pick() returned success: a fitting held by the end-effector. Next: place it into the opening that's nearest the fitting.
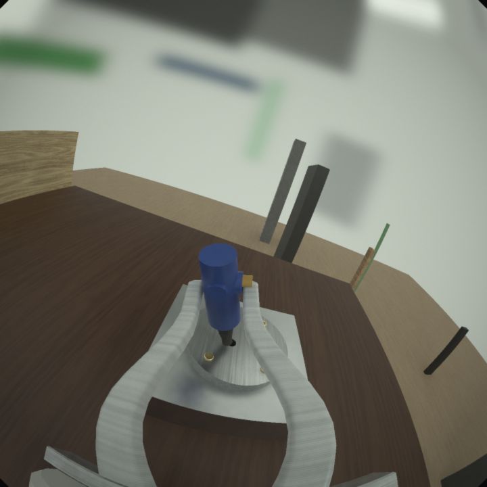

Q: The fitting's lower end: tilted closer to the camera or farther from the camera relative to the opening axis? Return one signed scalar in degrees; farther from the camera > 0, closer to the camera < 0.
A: 16
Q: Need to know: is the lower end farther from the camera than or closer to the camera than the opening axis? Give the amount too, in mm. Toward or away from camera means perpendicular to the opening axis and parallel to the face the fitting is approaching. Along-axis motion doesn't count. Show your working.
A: Lower end at [227, 341], opening at [231, 342]
Gap along the axis ≈ 3.1 mm
Pushed straight in, it lands at [225, 344]
Its miss has a component of 4.3 px closer to the camera
Scale that way ≈ 1.16 px/mm
Offset = 4.3 / 1.16 = 3.7 mm
=> 3.7 mm closer
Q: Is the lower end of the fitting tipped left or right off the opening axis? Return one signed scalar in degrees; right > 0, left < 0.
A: 14
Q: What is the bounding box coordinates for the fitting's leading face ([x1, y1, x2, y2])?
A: [222, 337, 232, 346]
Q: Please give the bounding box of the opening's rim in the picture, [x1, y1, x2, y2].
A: [225, 338, 236, 346]
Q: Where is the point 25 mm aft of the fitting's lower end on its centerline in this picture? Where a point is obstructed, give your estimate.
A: [224, 318]
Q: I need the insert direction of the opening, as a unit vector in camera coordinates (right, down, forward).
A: [-0.30, 0.88, 0.36]
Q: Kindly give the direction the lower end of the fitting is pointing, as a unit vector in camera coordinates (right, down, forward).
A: [0.00, 0.83, 0.56]
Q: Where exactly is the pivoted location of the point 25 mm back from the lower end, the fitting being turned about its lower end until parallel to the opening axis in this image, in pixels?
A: [239, 313]
